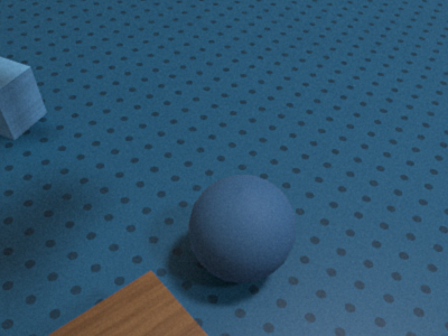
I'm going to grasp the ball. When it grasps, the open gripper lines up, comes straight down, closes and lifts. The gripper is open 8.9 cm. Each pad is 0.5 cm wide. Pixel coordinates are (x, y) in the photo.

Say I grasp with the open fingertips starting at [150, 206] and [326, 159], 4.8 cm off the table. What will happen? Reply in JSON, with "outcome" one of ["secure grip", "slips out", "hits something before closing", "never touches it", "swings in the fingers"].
{"outcome": "slips out"}
